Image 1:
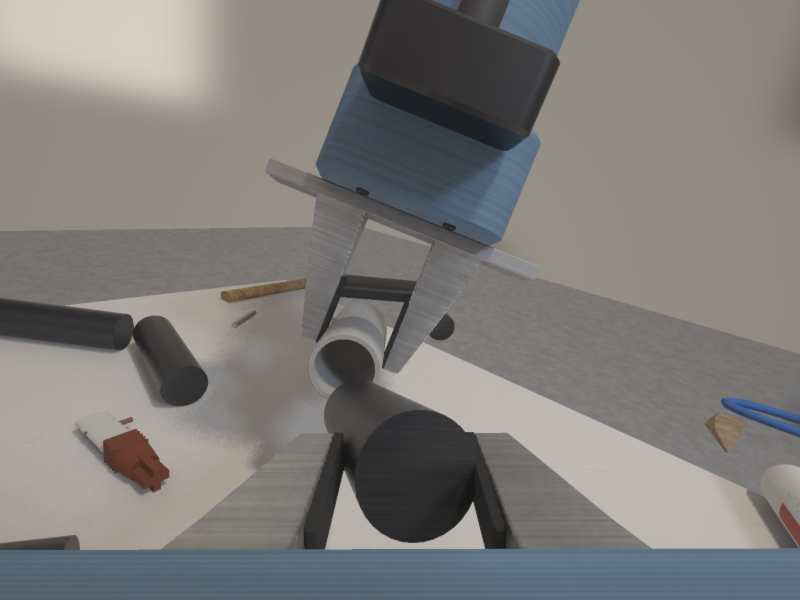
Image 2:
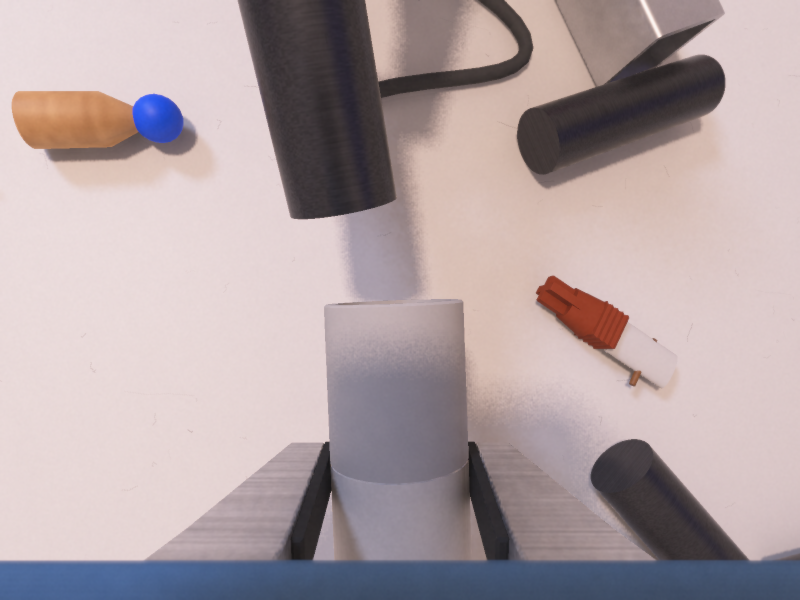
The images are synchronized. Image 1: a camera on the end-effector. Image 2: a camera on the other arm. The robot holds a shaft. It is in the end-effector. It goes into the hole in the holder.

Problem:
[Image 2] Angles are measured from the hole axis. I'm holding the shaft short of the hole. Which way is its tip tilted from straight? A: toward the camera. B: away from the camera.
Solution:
B

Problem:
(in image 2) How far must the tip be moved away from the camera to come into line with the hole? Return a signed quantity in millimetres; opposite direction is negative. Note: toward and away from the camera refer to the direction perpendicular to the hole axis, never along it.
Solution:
-5.8

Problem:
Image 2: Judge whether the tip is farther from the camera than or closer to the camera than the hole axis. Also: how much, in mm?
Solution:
5.8 mm farther

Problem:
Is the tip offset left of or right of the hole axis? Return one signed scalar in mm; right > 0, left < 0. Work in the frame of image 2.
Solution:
-8.8

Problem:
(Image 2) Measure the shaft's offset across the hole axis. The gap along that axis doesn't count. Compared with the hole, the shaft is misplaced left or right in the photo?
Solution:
Left

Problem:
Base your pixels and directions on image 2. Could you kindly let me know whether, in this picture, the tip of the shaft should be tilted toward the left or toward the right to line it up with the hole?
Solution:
The tip should be tilted toward the left.

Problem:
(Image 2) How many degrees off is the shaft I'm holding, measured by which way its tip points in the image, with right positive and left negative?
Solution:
8°
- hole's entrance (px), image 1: (344, 369)
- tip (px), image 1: (358, 414)
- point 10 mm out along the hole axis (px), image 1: (340, 378)
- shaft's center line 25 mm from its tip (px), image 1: (372, 428)
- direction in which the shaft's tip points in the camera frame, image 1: [-0.23, 0.09, 0.97]
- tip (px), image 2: (343, 206)
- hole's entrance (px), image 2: (393, 301)
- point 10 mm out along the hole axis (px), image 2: (391, 247)
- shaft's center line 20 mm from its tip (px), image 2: (321, 96)
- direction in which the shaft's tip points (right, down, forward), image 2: [0.16, 0.92, 0.35]
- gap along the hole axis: 18.9 mm
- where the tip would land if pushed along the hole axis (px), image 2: (347, 302)
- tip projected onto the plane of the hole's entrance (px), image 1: (363, 391)

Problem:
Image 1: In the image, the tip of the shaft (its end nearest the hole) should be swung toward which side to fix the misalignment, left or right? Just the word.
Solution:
right

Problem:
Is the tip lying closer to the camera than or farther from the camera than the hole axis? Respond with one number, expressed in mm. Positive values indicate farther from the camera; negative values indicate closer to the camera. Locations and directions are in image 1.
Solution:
5.9

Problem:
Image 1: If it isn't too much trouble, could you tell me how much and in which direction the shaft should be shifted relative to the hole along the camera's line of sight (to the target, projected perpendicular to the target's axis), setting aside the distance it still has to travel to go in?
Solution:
5.9 mm toward the camera
